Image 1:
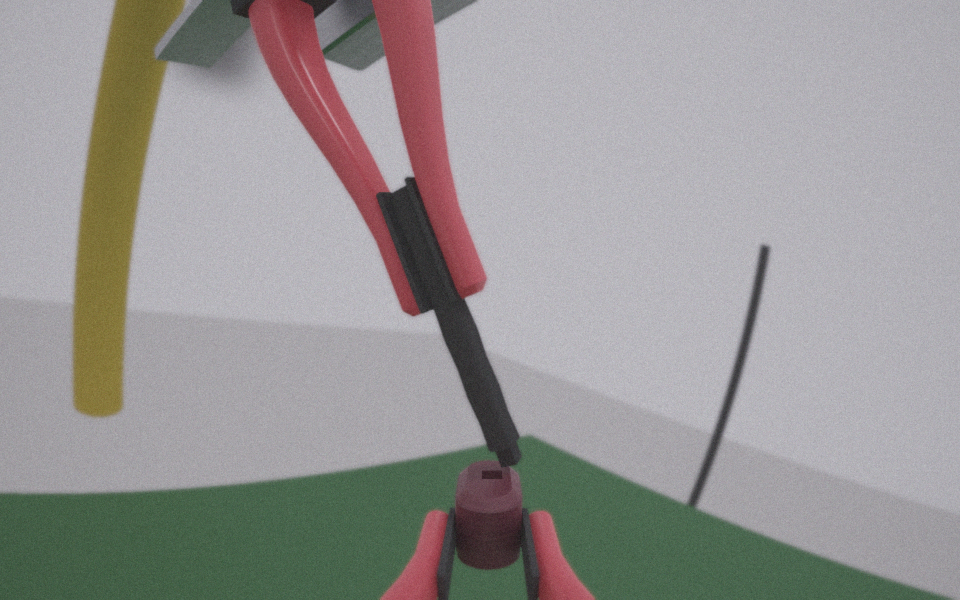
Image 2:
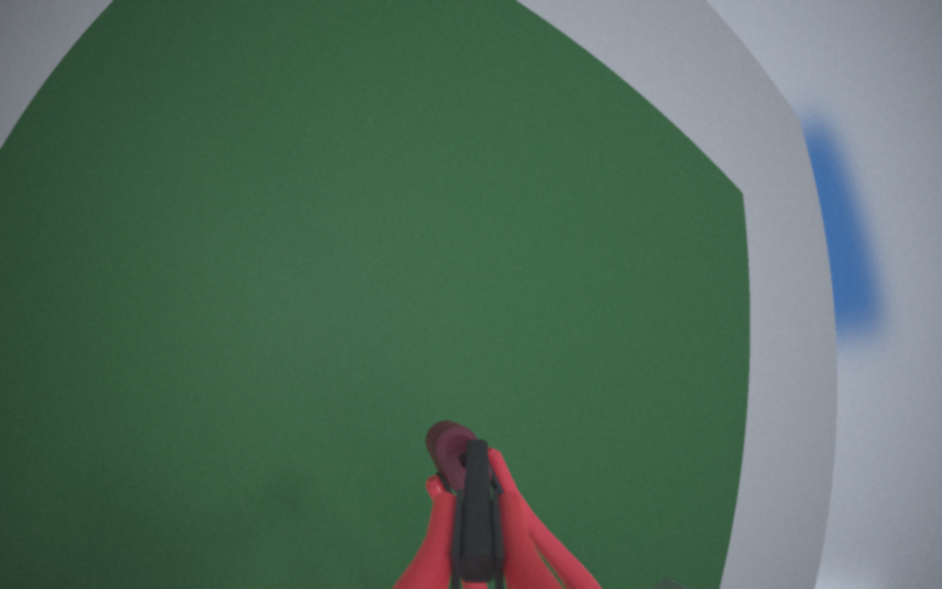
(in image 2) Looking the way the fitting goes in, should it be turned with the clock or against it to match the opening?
Against it

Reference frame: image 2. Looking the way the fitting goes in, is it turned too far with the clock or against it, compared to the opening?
With it

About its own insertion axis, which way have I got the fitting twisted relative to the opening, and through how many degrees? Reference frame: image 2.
Clockwise, through 23 degrees.

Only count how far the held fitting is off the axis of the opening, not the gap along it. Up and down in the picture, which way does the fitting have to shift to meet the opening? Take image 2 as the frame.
Down

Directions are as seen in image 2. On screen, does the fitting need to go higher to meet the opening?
No

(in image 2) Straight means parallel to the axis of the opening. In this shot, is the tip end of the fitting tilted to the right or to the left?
It's tilted to the right.

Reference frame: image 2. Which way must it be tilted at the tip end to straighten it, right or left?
left

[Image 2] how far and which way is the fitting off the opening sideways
2.9 mm right

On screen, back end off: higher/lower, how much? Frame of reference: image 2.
Lower, 9°

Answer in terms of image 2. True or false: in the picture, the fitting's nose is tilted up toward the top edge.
True
